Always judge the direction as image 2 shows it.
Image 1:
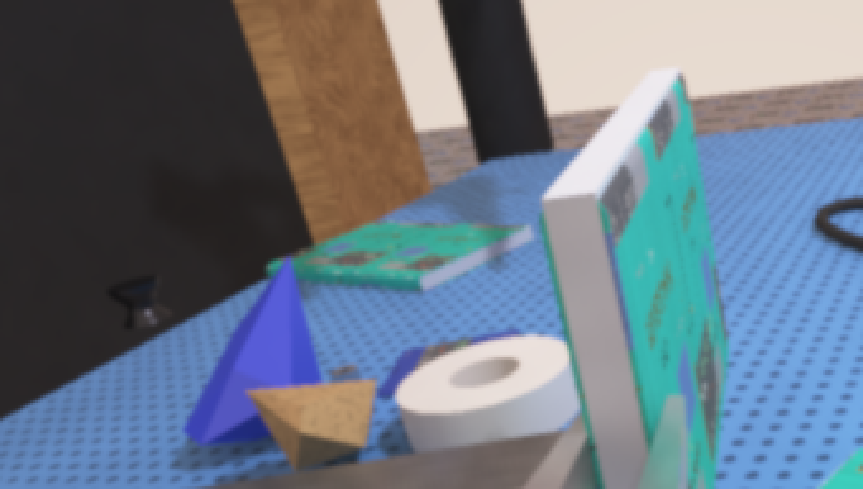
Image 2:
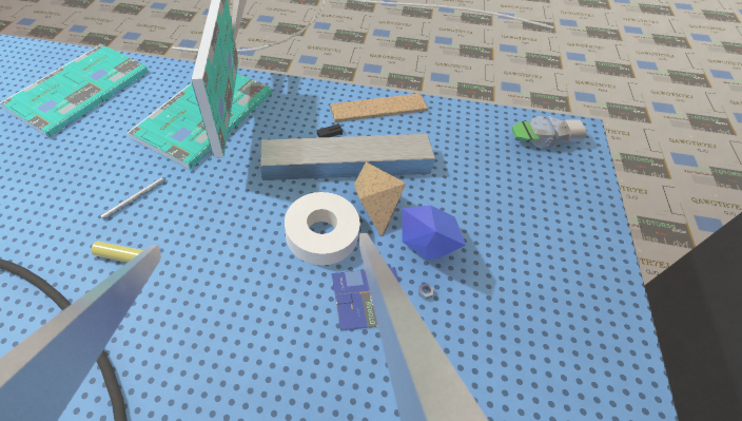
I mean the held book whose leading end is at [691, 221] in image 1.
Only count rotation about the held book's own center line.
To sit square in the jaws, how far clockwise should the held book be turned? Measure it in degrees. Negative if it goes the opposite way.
-4.5
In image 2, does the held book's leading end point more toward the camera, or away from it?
toward
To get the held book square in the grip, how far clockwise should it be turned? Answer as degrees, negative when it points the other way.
-4.5
